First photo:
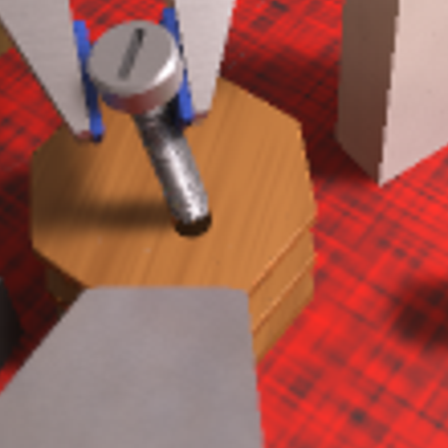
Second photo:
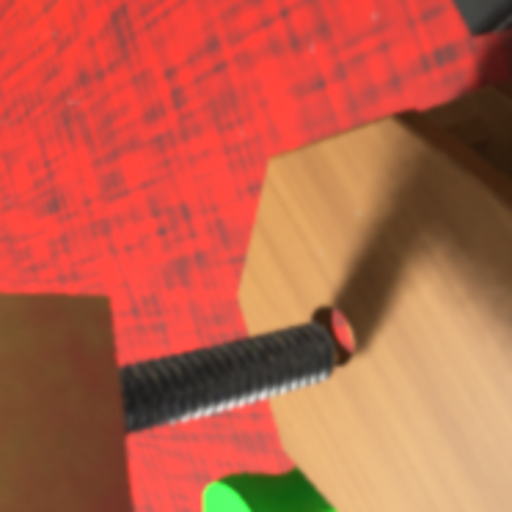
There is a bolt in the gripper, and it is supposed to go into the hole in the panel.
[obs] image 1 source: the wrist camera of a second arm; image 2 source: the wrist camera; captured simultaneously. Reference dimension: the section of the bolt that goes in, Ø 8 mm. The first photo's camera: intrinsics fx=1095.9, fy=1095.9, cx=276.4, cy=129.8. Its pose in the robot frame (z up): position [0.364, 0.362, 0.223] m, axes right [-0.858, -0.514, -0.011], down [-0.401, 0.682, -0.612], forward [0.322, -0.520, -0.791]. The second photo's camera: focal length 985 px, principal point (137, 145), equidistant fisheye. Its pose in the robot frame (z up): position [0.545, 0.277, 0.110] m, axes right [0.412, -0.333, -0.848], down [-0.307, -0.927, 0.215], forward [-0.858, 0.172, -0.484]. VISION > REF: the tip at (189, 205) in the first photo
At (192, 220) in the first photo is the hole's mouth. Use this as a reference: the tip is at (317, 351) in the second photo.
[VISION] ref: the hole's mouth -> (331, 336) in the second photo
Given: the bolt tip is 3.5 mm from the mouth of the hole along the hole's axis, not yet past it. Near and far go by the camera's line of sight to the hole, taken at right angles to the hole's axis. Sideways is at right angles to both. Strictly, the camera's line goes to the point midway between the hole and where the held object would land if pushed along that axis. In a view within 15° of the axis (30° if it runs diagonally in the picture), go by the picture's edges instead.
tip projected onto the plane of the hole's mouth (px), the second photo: (338, 342)

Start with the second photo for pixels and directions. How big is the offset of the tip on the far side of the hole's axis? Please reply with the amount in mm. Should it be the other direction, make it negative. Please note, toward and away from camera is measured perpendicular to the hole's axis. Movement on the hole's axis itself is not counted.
-0.8

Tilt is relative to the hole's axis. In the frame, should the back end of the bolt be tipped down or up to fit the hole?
down
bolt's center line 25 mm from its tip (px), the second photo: (144, 395)
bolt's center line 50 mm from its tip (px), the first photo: (132, 58)

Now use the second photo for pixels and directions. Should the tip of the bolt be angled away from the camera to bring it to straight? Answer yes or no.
no

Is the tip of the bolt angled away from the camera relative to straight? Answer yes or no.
yes
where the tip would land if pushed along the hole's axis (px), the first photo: (191, 215)
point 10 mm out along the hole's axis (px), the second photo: (270, 362)
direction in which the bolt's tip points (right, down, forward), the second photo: [0.86, -0.08, 0.51]
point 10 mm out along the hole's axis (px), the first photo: (188, 192)

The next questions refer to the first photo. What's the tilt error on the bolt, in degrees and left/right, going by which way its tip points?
7° right

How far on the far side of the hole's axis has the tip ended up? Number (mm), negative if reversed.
1.3

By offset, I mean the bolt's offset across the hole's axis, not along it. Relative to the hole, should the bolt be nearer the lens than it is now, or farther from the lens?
Nearer
